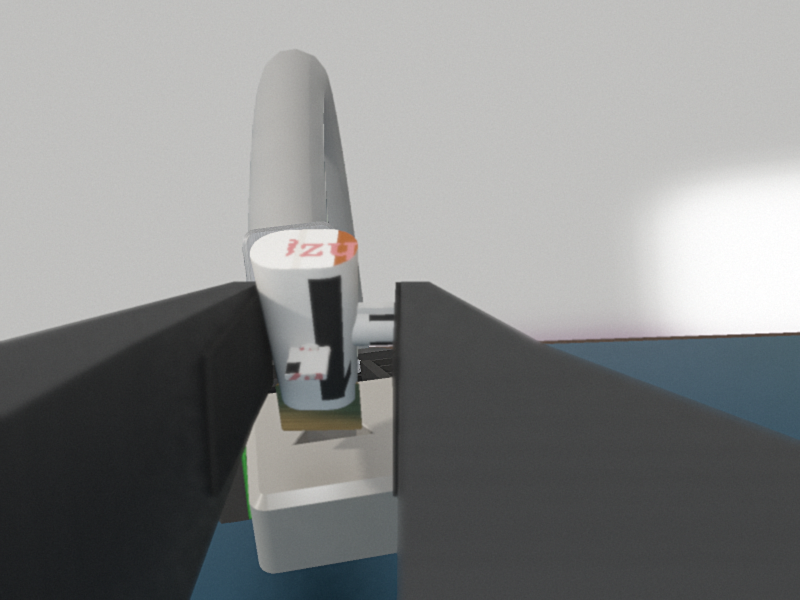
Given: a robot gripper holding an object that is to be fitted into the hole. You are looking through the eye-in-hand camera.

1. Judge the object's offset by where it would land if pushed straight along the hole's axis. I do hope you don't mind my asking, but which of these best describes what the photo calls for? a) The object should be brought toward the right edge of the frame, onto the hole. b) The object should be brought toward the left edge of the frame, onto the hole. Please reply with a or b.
a

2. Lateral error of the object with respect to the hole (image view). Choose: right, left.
Left

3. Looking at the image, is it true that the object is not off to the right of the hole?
Yes

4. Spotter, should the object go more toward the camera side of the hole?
No

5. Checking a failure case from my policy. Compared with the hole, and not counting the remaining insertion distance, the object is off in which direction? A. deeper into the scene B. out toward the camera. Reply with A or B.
B

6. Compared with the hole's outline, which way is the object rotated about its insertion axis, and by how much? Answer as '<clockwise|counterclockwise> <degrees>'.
clockwise 12

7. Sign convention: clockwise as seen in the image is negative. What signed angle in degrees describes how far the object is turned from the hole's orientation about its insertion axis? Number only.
-12

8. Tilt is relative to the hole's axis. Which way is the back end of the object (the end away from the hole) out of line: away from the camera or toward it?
Toward it
